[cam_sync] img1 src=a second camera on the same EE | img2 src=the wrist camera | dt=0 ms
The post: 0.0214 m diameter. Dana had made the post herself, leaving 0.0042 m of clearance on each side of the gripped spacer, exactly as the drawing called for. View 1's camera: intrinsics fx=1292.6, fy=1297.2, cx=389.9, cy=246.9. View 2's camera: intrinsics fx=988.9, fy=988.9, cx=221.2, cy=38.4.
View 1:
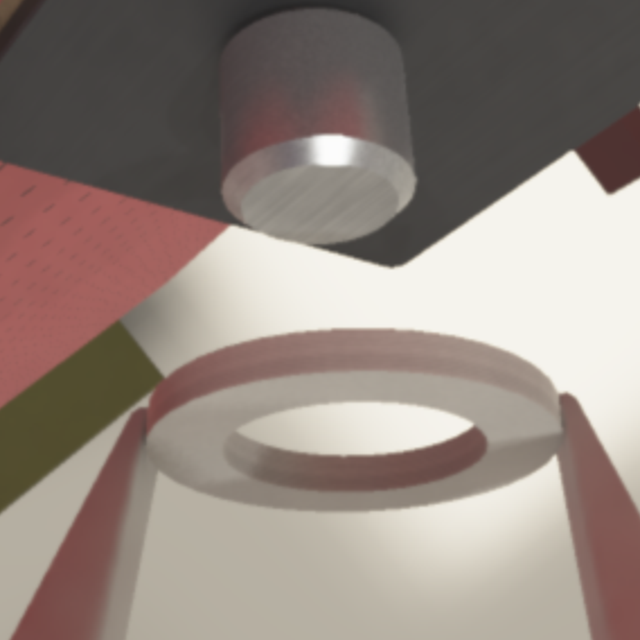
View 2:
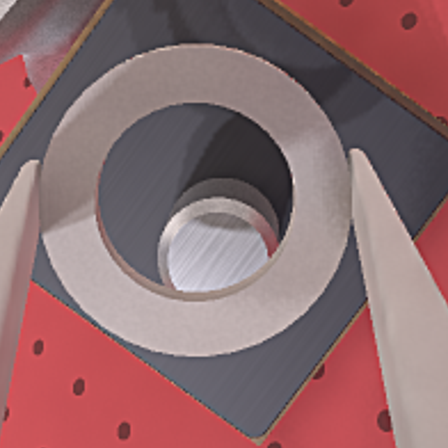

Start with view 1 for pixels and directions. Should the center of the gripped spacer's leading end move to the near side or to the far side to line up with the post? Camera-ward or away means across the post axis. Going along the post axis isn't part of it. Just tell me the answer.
near side

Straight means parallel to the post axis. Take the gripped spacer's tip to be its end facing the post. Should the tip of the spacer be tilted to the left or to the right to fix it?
The tip should be tilted to the left.

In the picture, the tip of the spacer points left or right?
right

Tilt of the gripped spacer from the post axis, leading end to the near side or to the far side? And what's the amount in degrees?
near side, 0.3 degrees
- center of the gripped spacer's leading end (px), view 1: (354, 411)
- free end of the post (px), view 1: (320, 206)
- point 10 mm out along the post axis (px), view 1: (325, 287)
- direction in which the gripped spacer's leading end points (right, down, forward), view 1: [-0.03, -0.88, 0.47]
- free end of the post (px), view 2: (218, 261)
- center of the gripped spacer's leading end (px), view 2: (196, 195)
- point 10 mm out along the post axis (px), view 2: (214, 280)
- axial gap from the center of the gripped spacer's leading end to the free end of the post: 18.1 mm
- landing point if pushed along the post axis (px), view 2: (203, 171)
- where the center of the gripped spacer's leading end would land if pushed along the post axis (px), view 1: (344, 270)

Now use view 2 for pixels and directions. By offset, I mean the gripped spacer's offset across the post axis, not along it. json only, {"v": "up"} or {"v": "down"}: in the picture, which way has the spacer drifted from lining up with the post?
{"v": "up"}

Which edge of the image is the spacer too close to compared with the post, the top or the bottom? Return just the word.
top
